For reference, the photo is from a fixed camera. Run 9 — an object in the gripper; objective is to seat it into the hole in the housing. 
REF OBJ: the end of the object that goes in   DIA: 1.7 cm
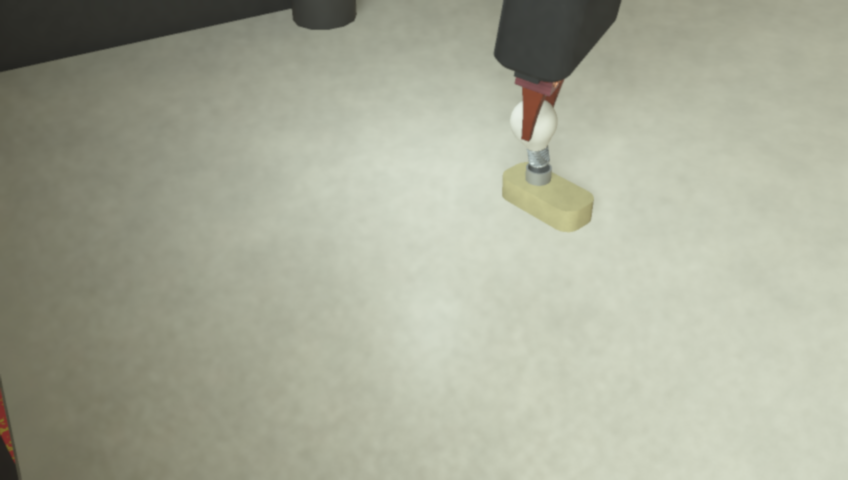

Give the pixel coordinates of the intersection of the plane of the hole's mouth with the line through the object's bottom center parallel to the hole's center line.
(538, 175)

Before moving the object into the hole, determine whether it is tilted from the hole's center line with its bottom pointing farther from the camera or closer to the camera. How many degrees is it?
6.8 degrees farther

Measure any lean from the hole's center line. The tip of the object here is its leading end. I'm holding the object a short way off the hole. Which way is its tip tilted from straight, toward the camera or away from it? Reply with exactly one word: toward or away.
away

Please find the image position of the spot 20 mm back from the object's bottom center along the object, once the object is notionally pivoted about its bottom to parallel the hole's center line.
(541, 139)

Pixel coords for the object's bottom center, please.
(539, 161)

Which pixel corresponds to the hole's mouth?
(539, 167)

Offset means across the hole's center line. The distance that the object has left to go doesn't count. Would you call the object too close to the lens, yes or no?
Yes

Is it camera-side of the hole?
Yes.

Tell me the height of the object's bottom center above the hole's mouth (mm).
13

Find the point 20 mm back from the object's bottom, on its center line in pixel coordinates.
(536, 141)

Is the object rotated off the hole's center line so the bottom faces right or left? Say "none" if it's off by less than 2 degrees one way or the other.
Right

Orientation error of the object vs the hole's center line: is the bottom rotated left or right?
Right

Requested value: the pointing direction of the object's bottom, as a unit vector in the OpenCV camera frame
[0.20, 0.72, 0.66]
